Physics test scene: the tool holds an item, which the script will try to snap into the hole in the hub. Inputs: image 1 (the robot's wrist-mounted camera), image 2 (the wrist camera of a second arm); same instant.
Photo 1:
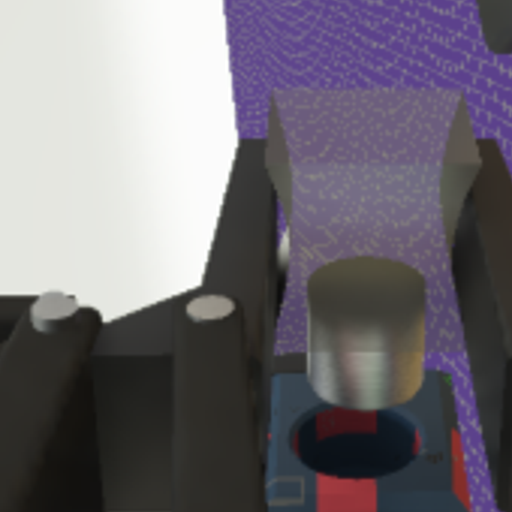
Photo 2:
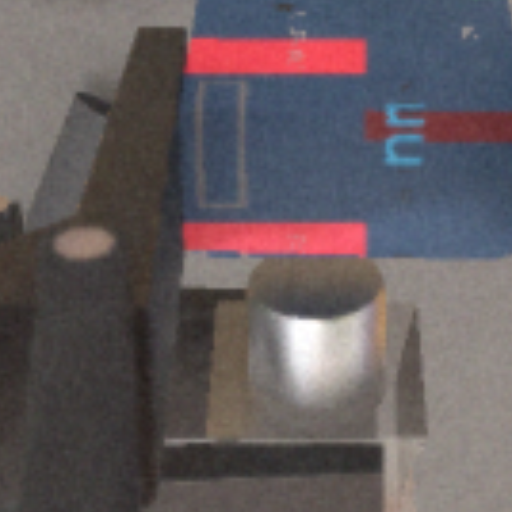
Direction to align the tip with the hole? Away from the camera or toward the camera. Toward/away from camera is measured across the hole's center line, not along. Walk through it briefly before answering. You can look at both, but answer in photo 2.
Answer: Photo 2: tip at (316,280), hole at (332,202)
Photo 1: tip at (365,379), hole at (356,436)
Let g be the gap along the axis, d the offset away from photo 2's camera, and s the offset to the right in photo 2
s ≈ -1.8 mm
In photo 2 it looks 8.6 mm out along the axis: 0.86 g - 0.5 d = 8.6
In photo 1 it looks 1.3 mm across the axis (right is positive): 1.0 d - 0.02 s = 1.3
Solving: g = 10.7 mm, d = 1.3 mm
Answer: toward

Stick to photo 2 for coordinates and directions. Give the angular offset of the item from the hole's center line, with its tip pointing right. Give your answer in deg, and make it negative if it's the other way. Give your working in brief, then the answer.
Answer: Tip at (316,280)
20 mm back along its center line: (317,422)
If it were straight, that would be at (315,425)
The difference has a component of 2.2 px right
At about 8.53 px/mm, that's 2.2 / 8.53 = 0.3 mm
Its back end leans asin(0.3 / 20) = 1° that way, so its tip points left
Answer: -1

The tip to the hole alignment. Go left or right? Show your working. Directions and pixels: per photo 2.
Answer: Tip at (316,280), hole at (332,202)
Gap along the axis ≈ 10.8 mm
Pushed straight in, it lands at (316,196)
Its miss has a component of 16.2 px left
Scale that way ≈ 9.23 px/mm
Offset = 16.2 / 9.23 = 1.8 mm
Answer: right
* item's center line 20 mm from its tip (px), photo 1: (367,249)
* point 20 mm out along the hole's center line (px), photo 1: (354,315)
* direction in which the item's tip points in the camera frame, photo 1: [-0.01, 0.89, 0.46]
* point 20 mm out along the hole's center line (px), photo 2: (330,356)
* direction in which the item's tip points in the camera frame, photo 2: [-0.01, -0.86, -0.51]
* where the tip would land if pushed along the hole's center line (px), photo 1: (366,443)
